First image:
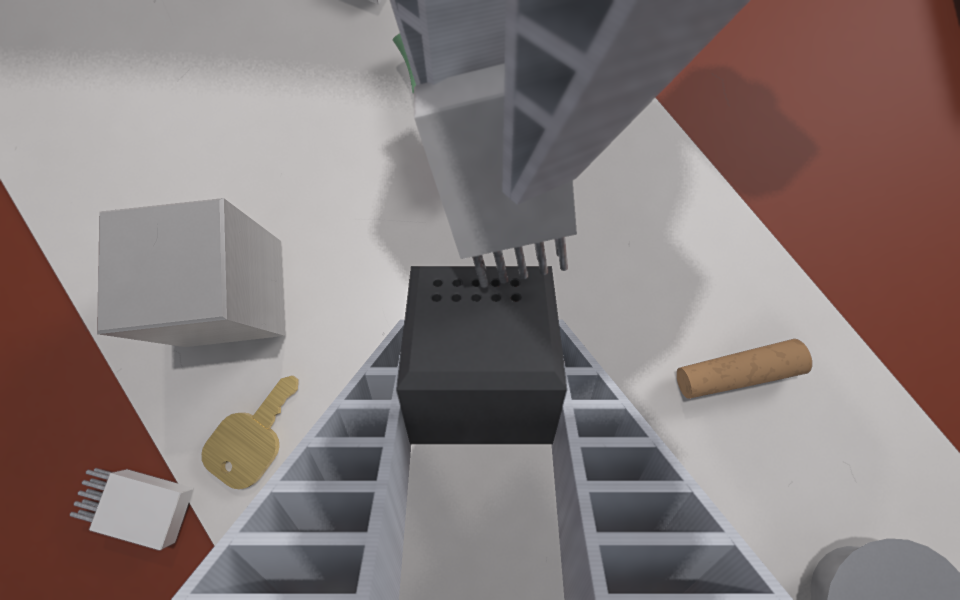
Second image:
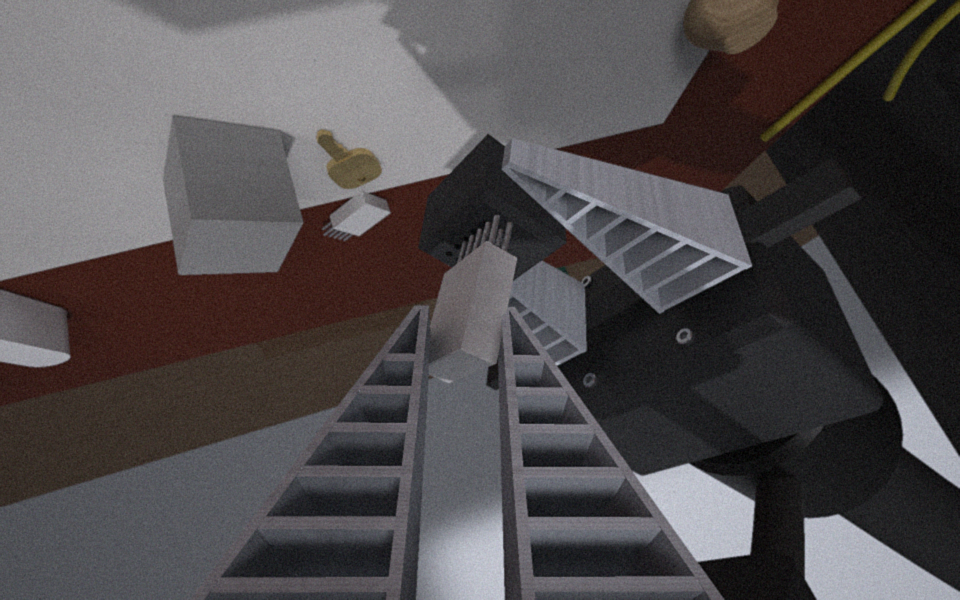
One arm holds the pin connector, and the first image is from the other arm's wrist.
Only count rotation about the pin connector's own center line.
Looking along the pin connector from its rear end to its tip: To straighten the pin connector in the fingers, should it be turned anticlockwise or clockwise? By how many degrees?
anticlockwise, 30°
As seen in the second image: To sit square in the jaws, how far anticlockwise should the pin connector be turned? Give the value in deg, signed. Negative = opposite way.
30
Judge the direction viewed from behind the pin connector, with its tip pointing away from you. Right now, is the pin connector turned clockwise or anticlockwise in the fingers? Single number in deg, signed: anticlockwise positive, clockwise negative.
-30
